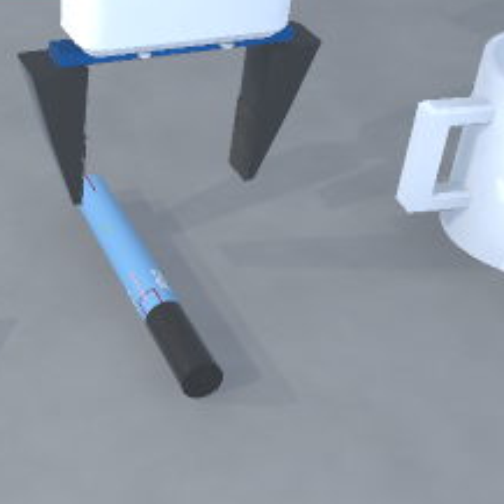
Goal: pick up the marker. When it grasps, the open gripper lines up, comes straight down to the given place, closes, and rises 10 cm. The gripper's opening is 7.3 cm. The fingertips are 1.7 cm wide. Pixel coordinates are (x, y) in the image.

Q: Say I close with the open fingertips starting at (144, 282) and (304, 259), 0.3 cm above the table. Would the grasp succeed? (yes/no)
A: no
